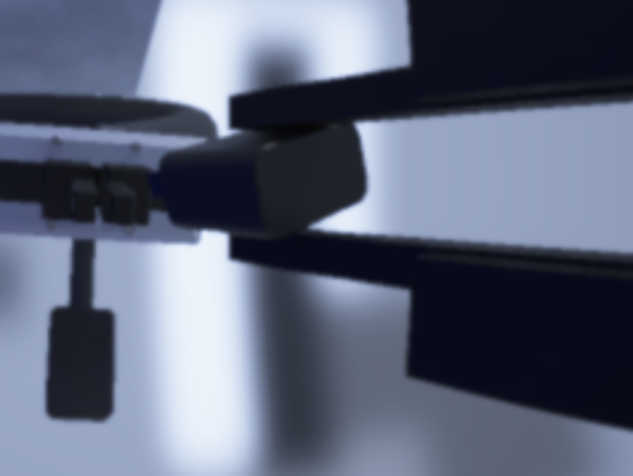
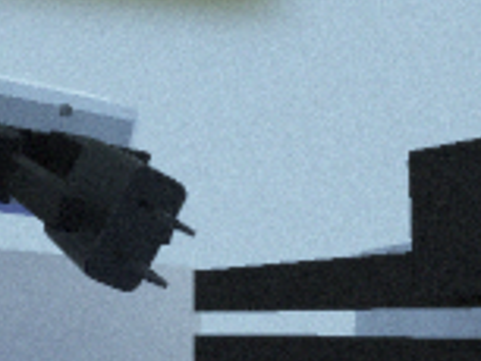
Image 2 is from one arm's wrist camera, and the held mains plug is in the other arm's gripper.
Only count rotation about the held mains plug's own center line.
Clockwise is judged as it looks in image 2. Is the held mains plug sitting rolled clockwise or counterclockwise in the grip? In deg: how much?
clockwise, 14 degrees
